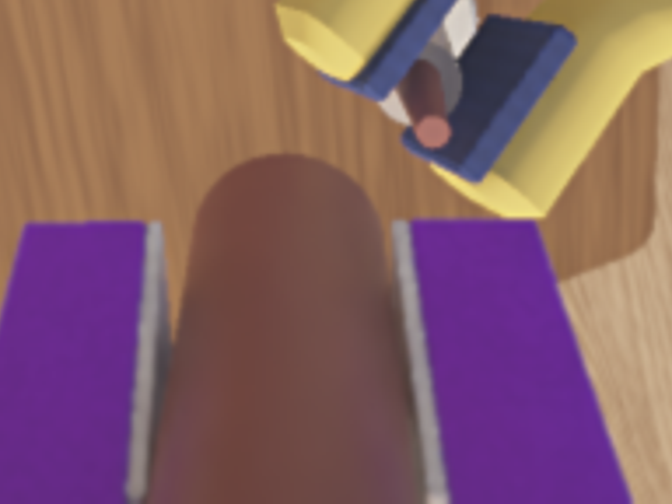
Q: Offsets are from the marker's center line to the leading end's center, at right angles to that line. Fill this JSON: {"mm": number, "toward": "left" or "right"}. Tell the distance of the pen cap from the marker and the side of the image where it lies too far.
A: {"mm": 12, "toward": "left"}

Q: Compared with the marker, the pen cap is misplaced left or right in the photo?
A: Left

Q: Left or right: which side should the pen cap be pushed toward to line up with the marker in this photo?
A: right

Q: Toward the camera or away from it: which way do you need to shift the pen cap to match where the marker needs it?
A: Away

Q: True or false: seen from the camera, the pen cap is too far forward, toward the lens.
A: True

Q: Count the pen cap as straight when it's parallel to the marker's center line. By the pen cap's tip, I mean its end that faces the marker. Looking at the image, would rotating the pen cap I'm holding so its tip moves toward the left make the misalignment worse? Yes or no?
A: No

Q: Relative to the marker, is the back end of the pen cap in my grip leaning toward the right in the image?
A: No
